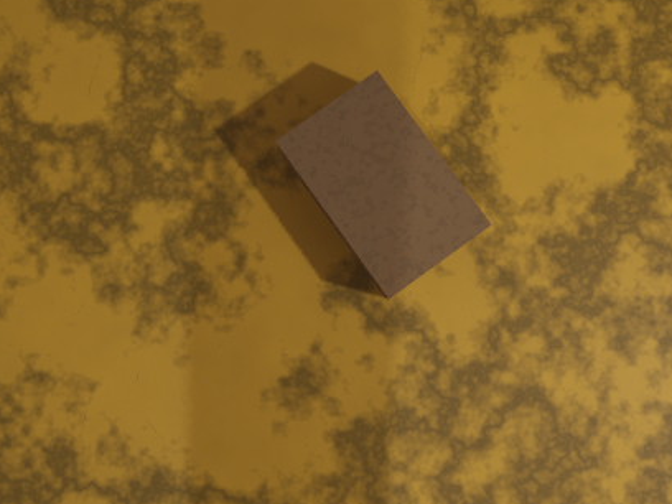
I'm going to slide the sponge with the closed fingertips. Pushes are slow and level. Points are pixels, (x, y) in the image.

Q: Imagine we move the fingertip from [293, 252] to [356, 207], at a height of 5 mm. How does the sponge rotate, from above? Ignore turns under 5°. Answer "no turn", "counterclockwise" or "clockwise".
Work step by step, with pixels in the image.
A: In the image, it goes mostly right.
The center of mass is at [381, 187].
The push's line passes through the center of mass.
Pushing right, through the center of mass, slides it with almost no turn.
Answer: no turn
